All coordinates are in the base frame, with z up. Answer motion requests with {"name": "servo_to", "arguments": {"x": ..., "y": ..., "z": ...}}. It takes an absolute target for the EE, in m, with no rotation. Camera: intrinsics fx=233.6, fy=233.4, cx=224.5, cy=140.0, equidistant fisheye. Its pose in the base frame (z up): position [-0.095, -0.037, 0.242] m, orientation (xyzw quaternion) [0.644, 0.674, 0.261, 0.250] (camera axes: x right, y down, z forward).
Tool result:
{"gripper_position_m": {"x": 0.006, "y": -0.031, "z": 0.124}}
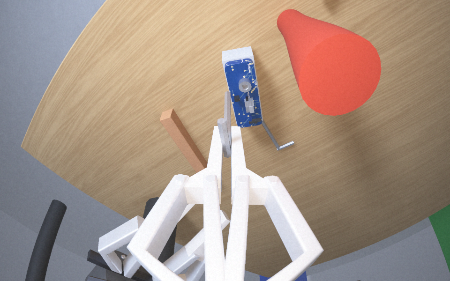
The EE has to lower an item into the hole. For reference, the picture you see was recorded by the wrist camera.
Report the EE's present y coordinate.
-0.031

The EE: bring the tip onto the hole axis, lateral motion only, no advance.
{"name": "servo_to", "arguments": {"x": 0.015, "y": -0.014, "z": 0.124}}
